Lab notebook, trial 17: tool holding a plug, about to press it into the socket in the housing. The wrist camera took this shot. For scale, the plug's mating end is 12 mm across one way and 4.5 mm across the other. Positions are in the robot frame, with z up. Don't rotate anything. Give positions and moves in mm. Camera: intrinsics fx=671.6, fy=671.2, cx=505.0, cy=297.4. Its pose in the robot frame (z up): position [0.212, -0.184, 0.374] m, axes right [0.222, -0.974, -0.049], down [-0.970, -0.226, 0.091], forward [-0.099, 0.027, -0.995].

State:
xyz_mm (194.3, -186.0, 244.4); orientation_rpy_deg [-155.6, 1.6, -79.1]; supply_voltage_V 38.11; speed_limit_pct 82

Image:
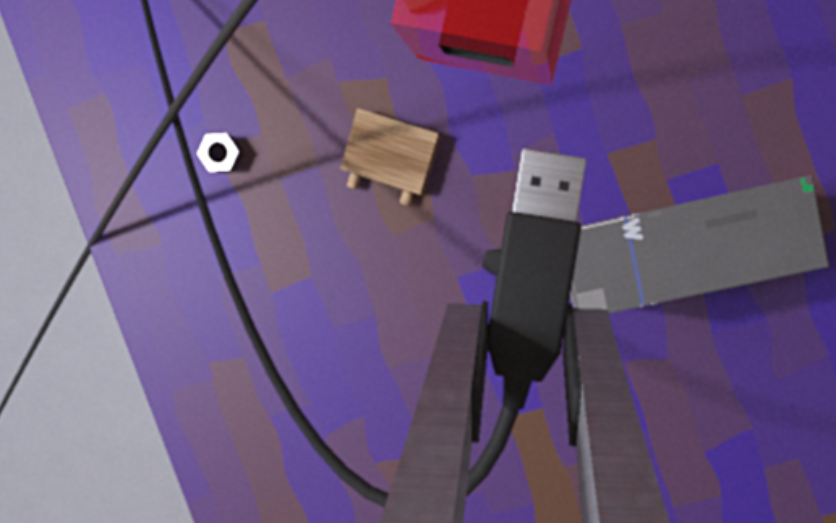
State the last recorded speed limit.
82%
